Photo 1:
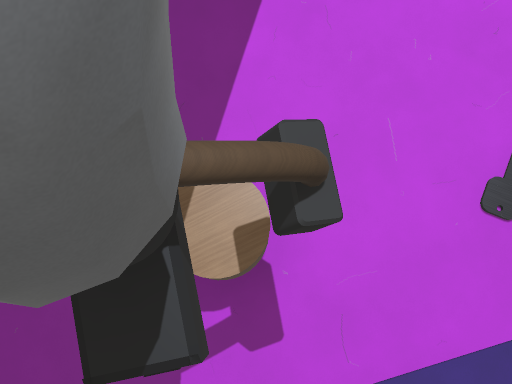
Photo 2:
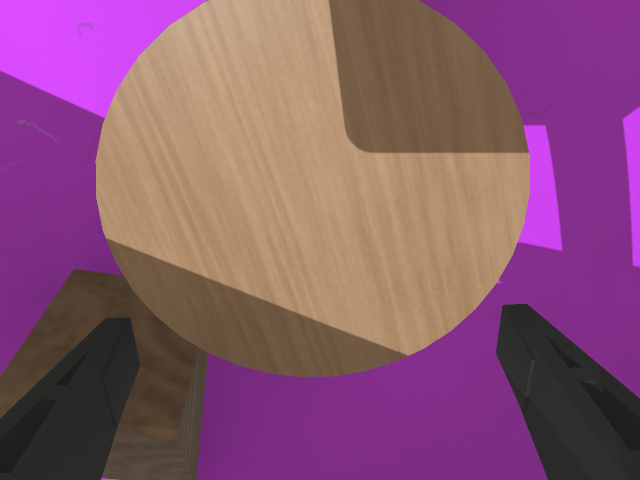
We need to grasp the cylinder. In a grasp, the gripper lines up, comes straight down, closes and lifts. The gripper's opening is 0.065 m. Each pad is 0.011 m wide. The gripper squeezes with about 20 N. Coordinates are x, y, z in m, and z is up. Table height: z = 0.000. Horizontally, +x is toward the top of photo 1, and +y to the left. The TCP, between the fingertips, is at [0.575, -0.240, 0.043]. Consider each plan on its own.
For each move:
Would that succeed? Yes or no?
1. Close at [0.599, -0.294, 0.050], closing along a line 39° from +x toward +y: No
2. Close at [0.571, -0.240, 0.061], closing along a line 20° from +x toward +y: No
